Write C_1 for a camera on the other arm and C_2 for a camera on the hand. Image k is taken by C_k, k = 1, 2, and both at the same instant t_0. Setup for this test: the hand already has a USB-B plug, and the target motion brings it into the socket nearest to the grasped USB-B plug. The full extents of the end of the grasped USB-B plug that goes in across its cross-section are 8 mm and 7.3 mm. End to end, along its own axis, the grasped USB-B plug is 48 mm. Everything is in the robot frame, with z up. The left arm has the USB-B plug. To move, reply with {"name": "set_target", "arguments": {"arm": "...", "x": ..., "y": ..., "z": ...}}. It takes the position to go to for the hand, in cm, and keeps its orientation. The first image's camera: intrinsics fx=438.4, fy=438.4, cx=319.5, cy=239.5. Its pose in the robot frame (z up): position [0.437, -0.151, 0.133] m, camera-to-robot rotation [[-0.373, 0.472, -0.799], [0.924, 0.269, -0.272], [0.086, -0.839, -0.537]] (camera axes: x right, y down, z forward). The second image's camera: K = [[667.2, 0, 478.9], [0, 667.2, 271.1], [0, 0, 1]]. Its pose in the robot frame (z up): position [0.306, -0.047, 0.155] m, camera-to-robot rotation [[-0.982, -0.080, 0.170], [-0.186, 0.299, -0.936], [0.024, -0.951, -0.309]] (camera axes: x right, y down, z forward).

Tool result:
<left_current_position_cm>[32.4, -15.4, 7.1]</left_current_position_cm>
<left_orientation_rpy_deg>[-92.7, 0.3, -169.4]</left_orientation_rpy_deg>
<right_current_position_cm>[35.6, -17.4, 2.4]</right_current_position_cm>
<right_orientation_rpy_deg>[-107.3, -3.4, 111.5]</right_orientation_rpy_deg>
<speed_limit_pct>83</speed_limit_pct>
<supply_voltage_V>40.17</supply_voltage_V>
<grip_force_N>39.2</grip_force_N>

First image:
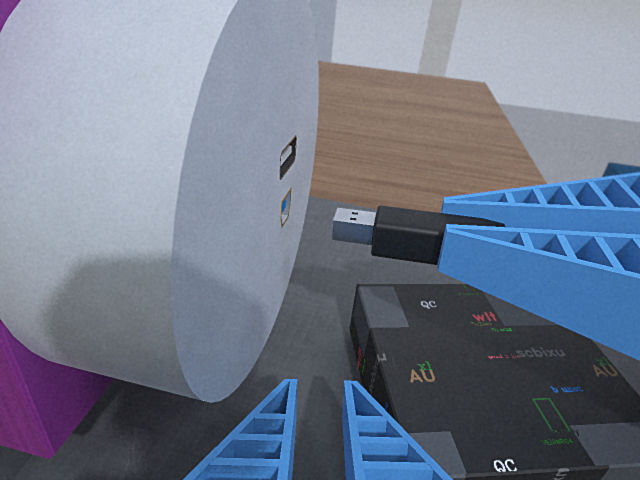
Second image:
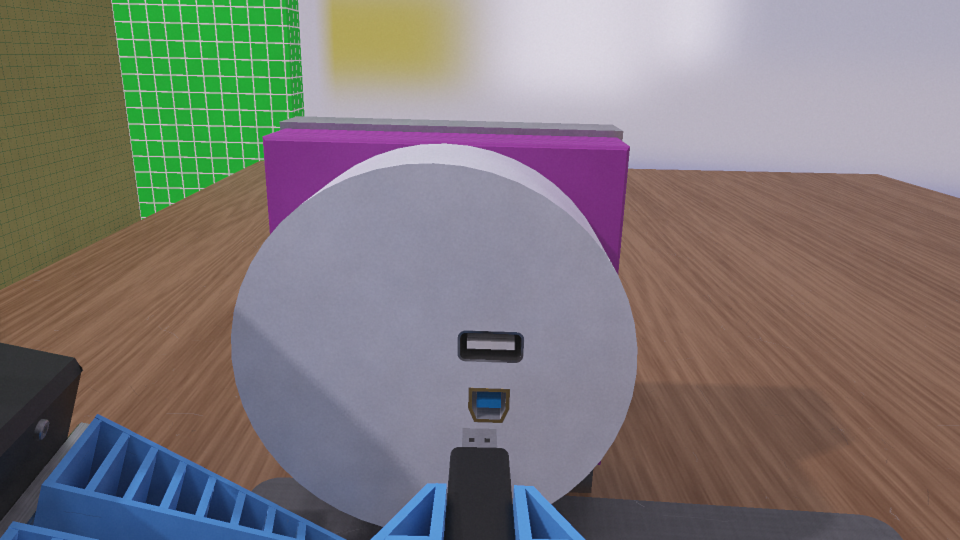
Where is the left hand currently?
[32.4, -15.4, 7.1]
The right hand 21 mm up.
{"name": "set_target", "arguments": {"arm": "right", "x": 35.6, "y": -17.4, "z": 4.5}}
